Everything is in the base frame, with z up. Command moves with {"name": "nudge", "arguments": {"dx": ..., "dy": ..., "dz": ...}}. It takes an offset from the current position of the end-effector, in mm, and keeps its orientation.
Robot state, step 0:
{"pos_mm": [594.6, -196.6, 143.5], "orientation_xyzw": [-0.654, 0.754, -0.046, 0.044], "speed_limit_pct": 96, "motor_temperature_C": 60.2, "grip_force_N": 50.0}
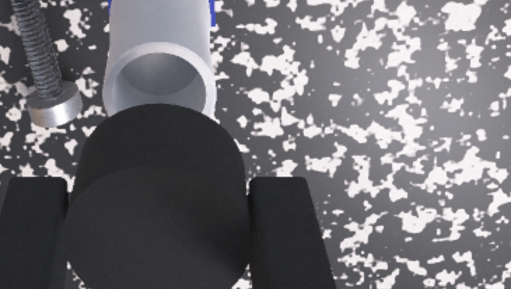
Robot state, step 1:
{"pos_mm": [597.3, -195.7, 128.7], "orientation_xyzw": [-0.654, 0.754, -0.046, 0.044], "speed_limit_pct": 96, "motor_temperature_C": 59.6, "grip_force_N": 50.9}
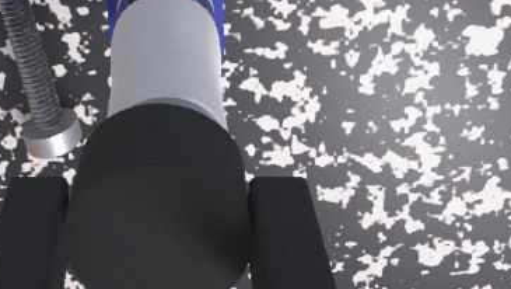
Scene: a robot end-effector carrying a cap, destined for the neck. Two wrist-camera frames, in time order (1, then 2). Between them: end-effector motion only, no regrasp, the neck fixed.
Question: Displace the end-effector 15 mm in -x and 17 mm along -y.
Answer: {"name": "nudge", "arguments": {"dx": -15.0, "dy": -17.0, "dz": 0.0}}
